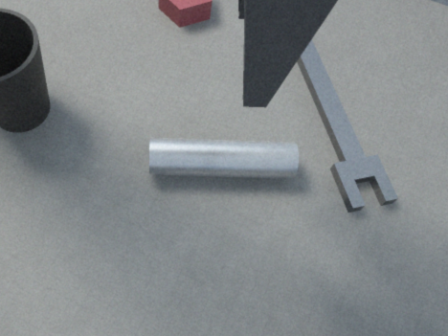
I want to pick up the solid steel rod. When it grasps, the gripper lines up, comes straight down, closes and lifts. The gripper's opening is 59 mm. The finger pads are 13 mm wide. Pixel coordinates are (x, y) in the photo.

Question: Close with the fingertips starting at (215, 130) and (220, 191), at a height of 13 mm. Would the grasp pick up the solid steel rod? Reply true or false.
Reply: true
